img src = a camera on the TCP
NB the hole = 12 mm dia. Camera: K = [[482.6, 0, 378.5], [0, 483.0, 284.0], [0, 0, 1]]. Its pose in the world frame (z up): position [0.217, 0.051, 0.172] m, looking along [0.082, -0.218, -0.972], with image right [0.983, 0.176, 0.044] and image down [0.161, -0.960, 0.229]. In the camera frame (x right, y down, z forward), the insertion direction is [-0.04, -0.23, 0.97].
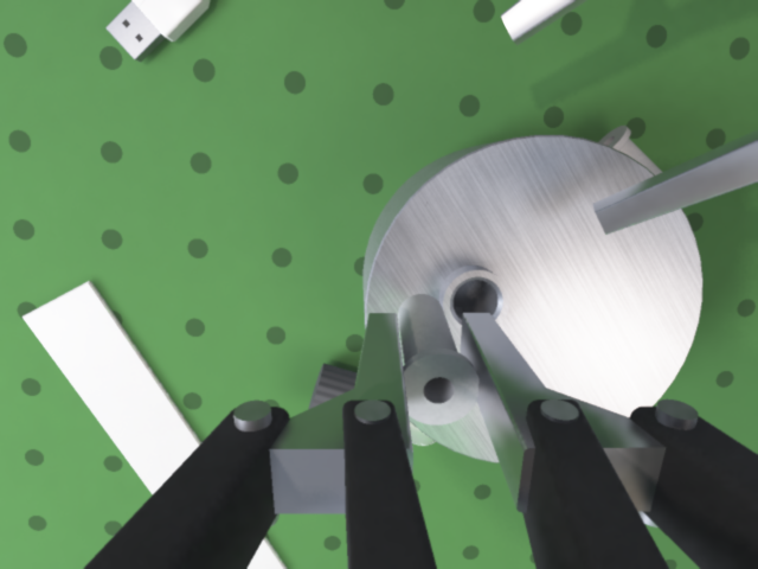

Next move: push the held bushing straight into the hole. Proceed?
No. Swing the held bushing's tail end 8° up in the image, pivoting on its tip. Move the held bushing 16.1 mm right. Then push it straight in.
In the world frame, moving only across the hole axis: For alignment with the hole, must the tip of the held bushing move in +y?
yes
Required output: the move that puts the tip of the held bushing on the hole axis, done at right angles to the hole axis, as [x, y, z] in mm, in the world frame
[15.9, 2.4, 0.0]
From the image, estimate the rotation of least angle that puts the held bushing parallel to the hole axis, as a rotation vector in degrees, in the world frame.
[-8, 0, 0]
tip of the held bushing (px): (420, 315)
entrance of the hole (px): (476, 303)
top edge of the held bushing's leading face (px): (421, 293)
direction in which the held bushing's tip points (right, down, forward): [-0.02, -0.35, 0.93]
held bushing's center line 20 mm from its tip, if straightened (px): (433, 344)
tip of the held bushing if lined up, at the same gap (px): (487, 315)
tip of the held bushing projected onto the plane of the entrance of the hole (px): (415, 302)
